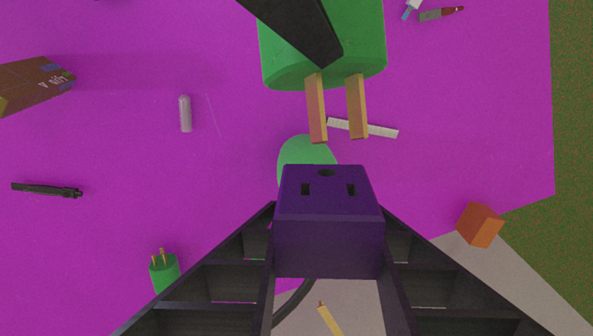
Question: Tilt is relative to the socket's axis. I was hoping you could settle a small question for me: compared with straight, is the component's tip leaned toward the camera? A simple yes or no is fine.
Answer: Yes

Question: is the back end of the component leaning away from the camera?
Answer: yes

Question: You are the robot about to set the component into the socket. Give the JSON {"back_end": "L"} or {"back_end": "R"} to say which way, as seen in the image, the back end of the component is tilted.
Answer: {"back_end": "L"}

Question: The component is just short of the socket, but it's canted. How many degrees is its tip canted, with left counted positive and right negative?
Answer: -8°

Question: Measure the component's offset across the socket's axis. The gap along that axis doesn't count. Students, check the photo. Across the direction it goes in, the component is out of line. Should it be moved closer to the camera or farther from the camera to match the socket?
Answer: Closer
